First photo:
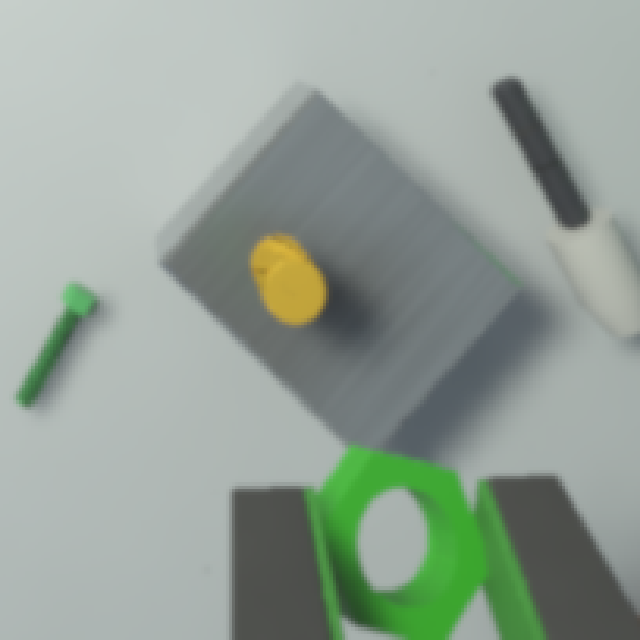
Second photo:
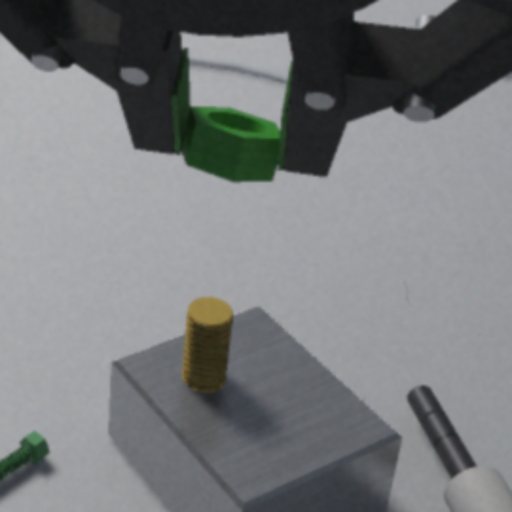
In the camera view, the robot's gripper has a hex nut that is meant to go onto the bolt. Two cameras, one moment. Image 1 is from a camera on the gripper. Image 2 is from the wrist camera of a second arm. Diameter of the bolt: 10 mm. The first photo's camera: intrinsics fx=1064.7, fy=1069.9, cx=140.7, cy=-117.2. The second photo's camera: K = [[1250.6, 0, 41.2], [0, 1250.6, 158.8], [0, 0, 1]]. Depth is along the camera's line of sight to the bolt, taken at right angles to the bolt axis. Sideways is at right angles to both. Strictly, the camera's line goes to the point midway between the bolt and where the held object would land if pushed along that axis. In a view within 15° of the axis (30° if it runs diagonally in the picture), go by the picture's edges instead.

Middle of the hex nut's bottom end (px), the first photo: (380, 533)
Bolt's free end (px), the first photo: (295, 292)
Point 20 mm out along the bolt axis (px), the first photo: (318, 331)
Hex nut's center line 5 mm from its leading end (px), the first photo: (396, 540)
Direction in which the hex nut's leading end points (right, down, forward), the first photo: [-0.12, 0.39, 0.91]
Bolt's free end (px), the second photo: (210, 310)
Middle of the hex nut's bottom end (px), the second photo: (225, 165)
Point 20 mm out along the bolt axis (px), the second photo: (217, 233)
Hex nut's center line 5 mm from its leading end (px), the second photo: (232, 140)
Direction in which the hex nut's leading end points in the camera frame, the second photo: [-0.20, 0.93, 0.32]
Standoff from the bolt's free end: 45.6 mm
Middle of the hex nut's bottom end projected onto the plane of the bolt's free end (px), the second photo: (207, 355)
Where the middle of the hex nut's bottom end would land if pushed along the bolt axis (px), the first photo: (311, 389)

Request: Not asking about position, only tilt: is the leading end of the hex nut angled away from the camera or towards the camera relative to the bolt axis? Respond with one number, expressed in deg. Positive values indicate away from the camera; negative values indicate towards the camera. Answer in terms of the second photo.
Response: -15

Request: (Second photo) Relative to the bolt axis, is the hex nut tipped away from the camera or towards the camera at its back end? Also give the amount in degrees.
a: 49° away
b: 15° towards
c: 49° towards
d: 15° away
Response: d

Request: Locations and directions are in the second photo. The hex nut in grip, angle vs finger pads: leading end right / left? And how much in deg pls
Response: Left, 7°

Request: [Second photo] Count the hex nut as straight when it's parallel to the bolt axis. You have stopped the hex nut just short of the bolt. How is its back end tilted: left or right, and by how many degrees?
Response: Right, 9°

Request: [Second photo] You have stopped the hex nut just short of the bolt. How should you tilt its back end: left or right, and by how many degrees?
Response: Left, 9°

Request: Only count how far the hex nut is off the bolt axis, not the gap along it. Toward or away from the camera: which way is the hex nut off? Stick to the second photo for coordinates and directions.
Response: Toward the camera

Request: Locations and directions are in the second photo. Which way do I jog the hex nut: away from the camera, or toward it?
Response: away

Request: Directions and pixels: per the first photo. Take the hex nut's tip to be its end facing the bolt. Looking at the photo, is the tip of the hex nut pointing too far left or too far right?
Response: It's pointing too far left.

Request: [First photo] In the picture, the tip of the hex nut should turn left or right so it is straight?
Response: right

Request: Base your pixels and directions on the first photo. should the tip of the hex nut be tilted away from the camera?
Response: no

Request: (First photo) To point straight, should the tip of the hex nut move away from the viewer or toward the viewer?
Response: toward
